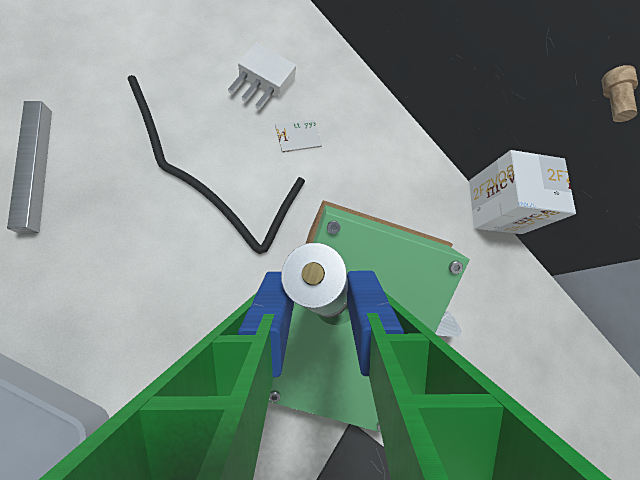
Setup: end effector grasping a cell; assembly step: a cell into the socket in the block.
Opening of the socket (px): (336, 306)
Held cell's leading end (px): (329, 297)
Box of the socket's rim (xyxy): [315, 286, 357, 325]
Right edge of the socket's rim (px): (357, 304)
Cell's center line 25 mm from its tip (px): (325, 291)
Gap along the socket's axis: 4.6 mm
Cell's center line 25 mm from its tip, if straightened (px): (331, 324)
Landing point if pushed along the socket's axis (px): (329, 293)

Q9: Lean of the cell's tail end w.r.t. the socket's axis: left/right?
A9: Left

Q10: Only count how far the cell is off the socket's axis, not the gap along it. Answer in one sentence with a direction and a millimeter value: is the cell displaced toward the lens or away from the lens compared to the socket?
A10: It is displaced 6.9 mm toward the lens.

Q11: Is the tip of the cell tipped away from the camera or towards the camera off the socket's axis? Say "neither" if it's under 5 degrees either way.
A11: Away

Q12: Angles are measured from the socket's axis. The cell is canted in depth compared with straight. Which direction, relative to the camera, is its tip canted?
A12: Away from the camera
